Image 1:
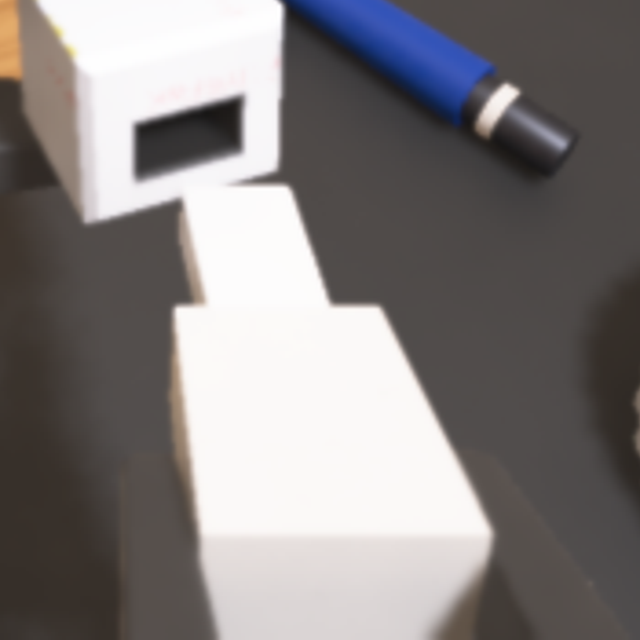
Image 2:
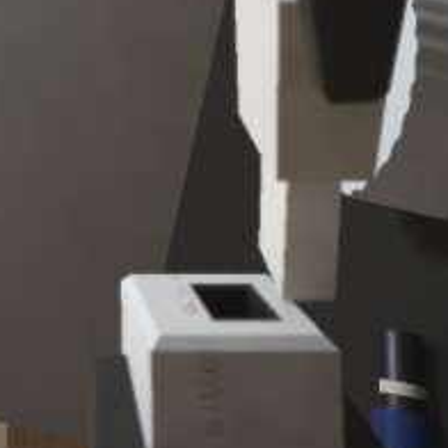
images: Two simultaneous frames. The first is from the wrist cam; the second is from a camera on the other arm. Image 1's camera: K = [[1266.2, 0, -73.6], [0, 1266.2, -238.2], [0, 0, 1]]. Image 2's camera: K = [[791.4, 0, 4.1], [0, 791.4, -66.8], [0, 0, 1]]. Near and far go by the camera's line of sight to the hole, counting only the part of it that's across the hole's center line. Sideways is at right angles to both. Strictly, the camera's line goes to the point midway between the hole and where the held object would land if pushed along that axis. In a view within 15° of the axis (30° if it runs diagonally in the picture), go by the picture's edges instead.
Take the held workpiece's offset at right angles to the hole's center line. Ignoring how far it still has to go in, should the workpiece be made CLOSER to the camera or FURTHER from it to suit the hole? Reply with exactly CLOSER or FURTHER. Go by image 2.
CLOSER
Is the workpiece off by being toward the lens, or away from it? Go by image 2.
Away from the lens, 7 mm.
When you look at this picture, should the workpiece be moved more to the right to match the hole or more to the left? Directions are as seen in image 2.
left
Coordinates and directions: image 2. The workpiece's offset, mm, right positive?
8 mm
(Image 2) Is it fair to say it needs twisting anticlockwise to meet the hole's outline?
Yes
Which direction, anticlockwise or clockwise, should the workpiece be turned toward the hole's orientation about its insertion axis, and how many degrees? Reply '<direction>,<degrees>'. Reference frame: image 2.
anticlockwise,3
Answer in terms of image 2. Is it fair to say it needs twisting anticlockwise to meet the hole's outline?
Yes
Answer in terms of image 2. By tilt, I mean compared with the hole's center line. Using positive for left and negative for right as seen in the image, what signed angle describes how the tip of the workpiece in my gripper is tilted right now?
3°
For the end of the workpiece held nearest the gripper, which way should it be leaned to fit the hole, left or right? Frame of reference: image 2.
left
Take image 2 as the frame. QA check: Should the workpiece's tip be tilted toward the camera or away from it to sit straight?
The tip should be tilted 17° toward the camera.
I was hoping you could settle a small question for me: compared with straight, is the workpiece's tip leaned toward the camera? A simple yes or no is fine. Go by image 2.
No
